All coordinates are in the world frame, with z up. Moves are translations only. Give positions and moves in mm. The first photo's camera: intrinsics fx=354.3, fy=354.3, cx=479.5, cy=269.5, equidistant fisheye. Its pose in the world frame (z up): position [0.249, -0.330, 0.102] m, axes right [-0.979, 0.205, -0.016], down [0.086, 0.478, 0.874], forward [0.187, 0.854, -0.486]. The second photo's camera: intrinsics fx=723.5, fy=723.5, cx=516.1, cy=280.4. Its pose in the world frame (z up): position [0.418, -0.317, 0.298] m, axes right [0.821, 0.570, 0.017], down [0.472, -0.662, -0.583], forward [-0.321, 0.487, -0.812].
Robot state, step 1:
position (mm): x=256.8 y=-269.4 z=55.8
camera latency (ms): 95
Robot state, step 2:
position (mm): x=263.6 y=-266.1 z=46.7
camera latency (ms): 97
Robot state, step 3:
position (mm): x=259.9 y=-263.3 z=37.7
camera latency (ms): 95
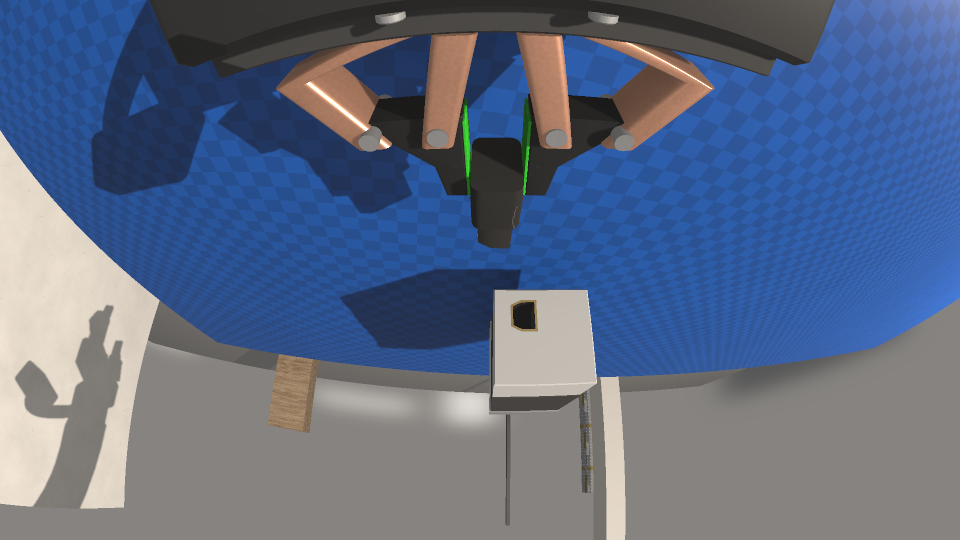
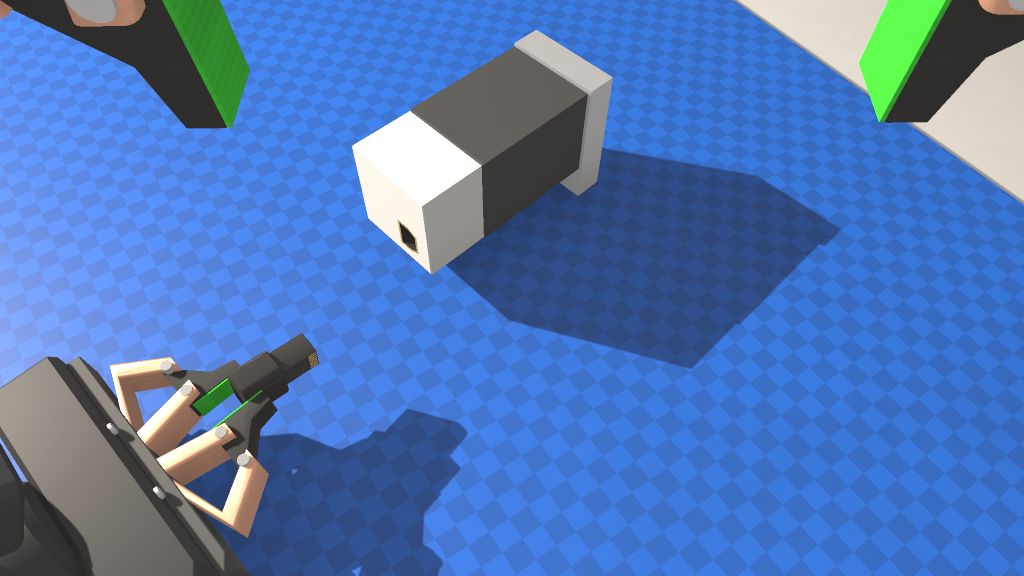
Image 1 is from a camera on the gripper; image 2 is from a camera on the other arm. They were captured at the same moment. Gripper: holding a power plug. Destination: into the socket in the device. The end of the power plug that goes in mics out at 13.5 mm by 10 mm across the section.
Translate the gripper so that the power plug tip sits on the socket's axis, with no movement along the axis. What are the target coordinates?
x=244.6 y=-260.4 z=41.1
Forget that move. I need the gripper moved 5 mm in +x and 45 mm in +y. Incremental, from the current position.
x=5.0 y=45.0 z=0.0
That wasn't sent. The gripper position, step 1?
x=256.8 y=-269.4 z=55.8
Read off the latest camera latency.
95 ms
